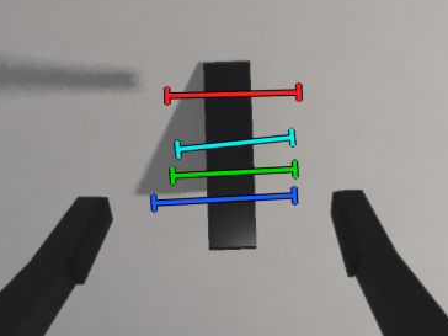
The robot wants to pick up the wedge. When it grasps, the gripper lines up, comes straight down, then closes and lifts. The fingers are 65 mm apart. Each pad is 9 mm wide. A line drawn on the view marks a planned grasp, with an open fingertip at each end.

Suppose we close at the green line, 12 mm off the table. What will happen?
It's held firmly, and lifts cleanly.
